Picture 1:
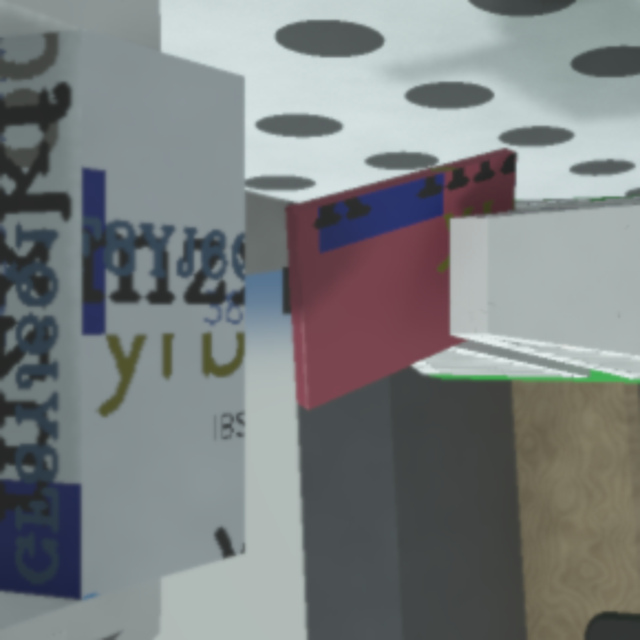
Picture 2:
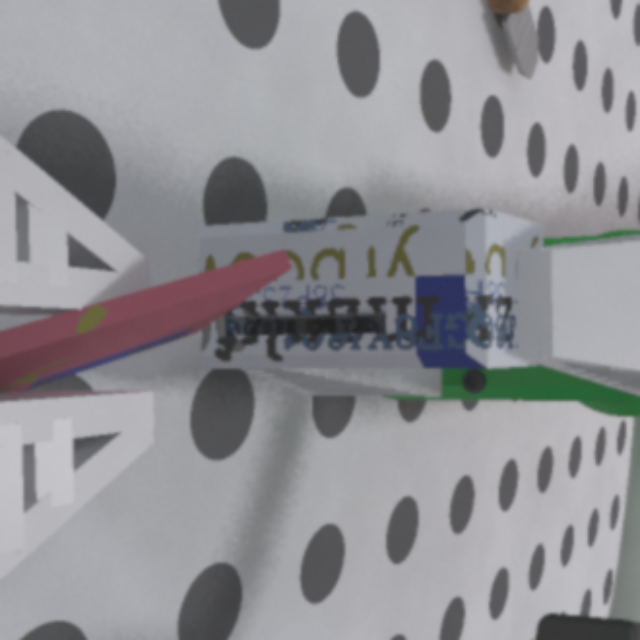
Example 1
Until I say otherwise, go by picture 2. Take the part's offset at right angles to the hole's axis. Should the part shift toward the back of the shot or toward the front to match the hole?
Toward the back

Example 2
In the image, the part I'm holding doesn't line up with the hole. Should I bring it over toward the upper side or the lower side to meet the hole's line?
lower

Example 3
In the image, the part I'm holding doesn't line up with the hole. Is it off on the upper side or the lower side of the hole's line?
upper

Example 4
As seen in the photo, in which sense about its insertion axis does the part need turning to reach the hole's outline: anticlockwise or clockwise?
clockwise

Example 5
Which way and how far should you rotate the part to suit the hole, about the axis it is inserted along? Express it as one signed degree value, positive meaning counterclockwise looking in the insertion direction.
-19°

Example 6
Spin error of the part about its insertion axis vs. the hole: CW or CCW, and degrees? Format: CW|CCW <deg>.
CCW 19

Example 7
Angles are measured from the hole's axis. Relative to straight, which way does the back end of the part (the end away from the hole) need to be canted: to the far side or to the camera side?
Camera side

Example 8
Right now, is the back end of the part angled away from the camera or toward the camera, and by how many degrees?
Away from the camera, 18 degrees

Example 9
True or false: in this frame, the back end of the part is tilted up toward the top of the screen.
False

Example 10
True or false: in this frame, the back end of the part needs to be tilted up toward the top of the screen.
True

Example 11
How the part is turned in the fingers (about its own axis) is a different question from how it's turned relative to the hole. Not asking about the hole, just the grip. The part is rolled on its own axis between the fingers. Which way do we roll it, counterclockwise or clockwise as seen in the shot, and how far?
Clockwise, 16°
